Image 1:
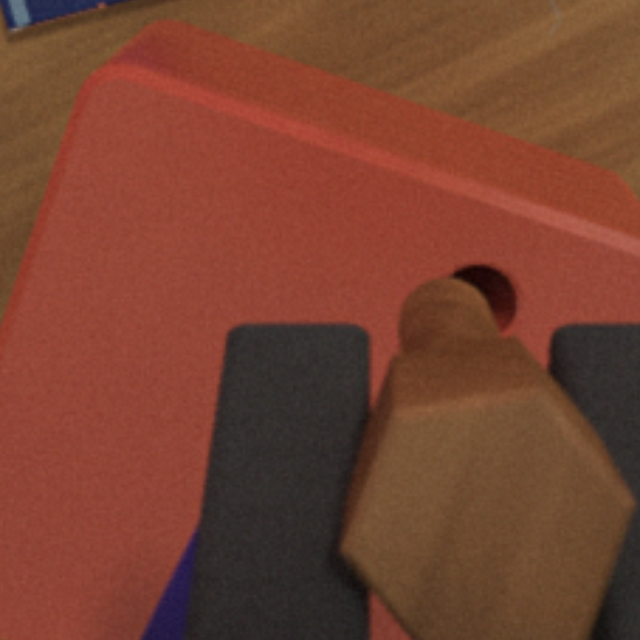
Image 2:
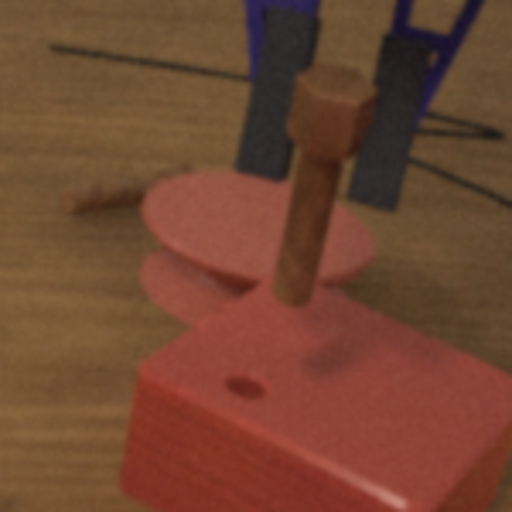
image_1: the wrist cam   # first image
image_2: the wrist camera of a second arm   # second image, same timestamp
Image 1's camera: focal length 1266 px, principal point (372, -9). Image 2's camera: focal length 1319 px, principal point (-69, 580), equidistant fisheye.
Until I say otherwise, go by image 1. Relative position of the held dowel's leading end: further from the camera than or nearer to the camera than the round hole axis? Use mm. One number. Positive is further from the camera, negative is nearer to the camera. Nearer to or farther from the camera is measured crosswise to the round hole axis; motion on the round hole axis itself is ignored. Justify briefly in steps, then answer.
Image 1: leading end at (445, 325), round hole at (477, 305)
Image 2: leading end at (291, 293), round hole at (247, 385)
Let g be the gap along the axis, d the offset away from image 1's camera, and s the offset to the right in image 1
s ≈ -3.6 mm
In image 1 it looks 1.1 mm out along the axis: 0.37 g + 0.93 d + 0.03 s = 1.1
In image 2 it looks 20.5 mm out along the axis: 0.86 g + 0.51 d - 0.06 s = 20.5
Solving: g = 29.9 mm, d = -10.6 mm
Final answer: -10.6

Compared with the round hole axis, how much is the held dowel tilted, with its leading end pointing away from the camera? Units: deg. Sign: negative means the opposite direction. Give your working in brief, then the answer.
If it were straight, the held dowel would be seen about 23° from end-on
It's seen about 12° from end-on
Its tail end leans 23 - 12 = 11° nearer to the camera, so its leading end points further from the camera
Final answer: 11
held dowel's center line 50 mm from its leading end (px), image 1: (487, 525)
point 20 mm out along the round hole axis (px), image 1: (494, 381)
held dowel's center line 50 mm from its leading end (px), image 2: (337, 84)
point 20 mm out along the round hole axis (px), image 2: (264, 308)
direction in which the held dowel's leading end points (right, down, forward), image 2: [0.01, 0.61, 0.79]
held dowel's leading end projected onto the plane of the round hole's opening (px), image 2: (263, 414)
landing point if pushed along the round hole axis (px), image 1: (430, 221)

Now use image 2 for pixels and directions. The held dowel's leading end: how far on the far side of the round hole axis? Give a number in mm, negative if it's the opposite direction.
-10.4

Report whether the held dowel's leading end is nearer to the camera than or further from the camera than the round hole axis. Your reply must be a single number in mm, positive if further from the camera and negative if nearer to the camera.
-10.4
